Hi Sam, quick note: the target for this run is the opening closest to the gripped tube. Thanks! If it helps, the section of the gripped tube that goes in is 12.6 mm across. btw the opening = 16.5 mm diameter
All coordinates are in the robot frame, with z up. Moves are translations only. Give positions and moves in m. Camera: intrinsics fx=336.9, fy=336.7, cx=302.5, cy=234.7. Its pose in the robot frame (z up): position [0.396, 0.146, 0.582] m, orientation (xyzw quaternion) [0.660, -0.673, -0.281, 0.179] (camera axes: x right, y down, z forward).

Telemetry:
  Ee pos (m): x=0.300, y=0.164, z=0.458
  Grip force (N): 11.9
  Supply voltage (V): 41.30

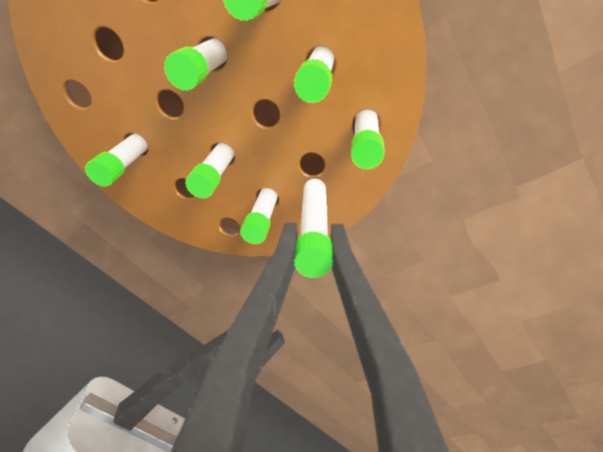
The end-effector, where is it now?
x=0.300, y=0.164, z=0.458
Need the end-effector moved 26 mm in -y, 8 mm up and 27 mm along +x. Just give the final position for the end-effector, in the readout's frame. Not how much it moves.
x=0.327, y=0.138, z=0.466
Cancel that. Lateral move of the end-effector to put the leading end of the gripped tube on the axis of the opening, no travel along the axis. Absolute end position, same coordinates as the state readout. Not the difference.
x=0.304, y=0.168, z=0.458
